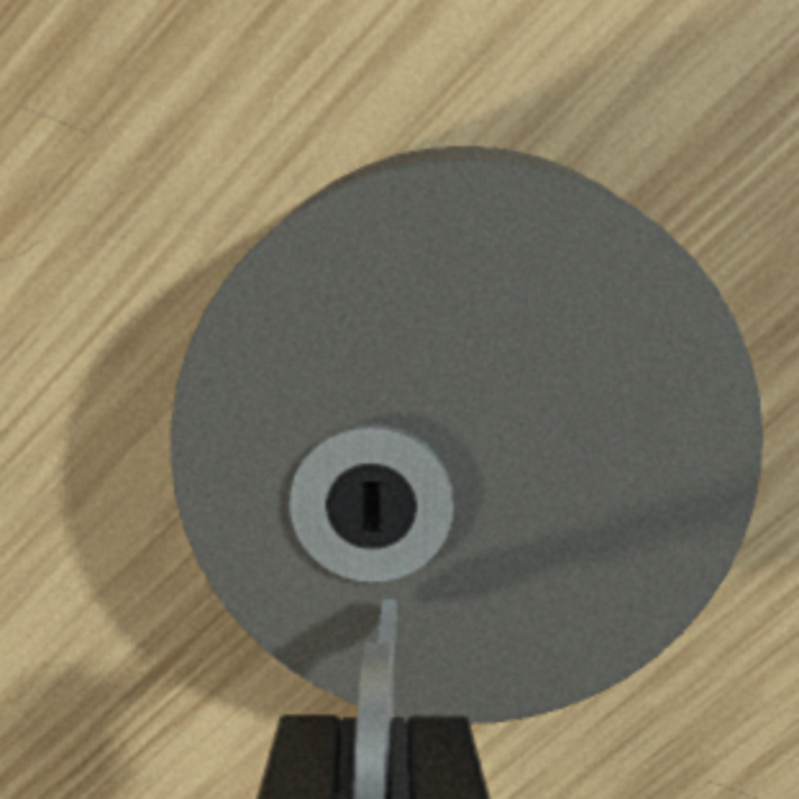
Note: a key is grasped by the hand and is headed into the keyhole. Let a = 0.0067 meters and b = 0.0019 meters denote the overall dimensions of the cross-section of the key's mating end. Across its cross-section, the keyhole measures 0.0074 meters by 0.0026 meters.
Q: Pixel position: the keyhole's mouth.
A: (371, 506)

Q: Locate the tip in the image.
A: (389, 611)

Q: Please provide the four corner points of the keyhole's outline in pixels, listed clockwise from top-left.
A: (362, 481), (380, 481), (380, 532), (361, 531)

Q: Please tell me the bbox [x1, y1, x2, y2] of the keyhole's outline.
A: [361, 481, 380, 532]

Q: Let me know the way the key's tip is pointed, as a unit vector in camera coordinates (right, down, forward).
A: [0.04, -0.33, 0.94]

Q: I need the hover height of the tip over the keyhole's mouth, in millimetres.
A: 0

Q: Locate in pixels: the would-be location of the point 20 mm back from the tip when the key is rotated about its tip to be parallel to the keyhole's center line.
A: (383, 678)

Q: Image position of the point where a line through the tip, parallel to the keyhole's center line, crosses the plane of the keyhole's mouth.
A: (390, 611)

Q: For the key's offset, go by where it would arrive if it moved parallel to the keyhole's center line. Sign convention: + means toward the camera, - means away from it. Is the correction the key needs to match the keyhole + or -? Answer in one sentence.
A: The correction is +.
